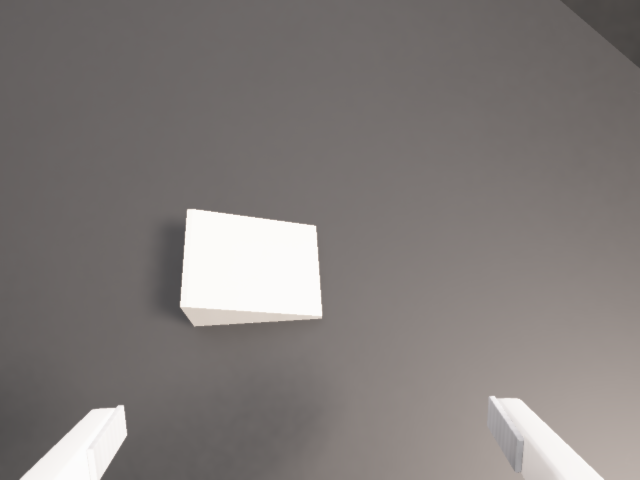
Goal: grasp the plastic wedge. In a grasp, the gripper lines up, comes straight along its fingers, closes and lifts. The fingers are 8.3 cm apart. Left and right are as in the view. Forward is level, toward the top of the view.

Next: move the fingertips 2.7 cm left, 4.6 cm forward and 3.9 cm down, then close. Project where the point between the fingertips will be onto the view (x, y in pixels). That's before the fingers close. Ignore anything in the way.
(231, 289)

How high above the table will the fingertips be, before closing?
2.1 cm

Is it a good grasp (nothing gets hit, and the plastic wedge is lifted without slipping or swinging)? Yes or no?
No
